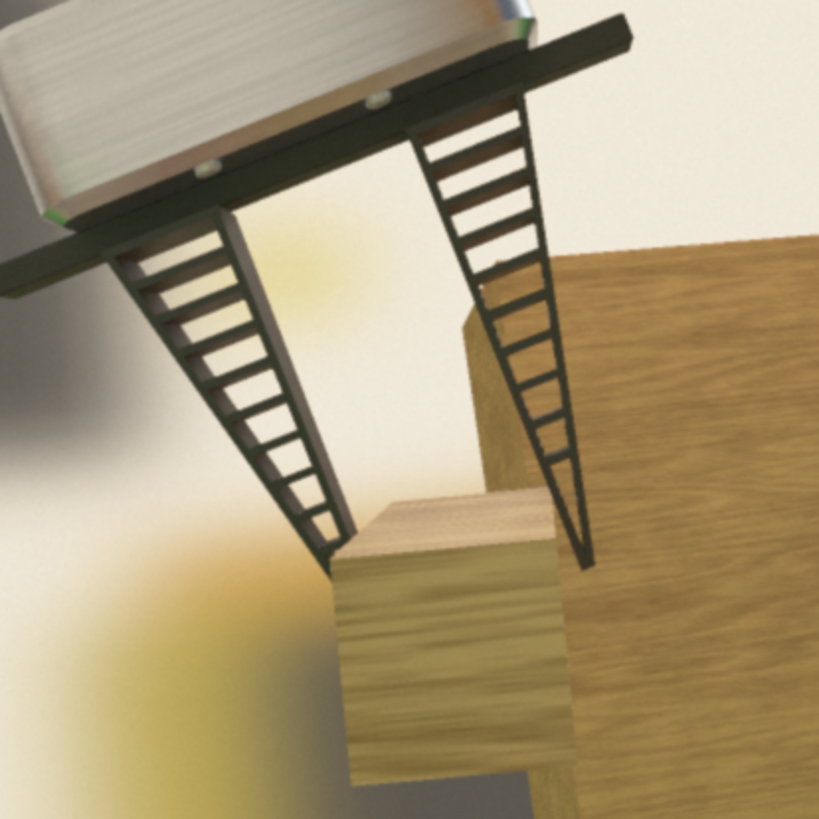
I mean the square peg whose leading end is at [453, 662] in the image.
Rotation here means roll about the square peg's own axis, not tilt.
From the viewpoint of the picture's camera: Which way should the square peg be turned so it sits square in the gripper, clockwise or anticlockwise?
Anticlockwise
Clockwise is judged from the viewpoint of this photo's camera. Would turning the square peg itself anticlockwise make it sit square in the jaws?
Yes
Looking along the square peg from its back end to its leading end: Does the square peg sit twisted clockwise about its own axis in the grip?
No
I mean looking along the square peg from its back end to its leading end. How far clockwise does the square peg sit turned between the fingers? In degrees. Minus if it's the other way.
-16
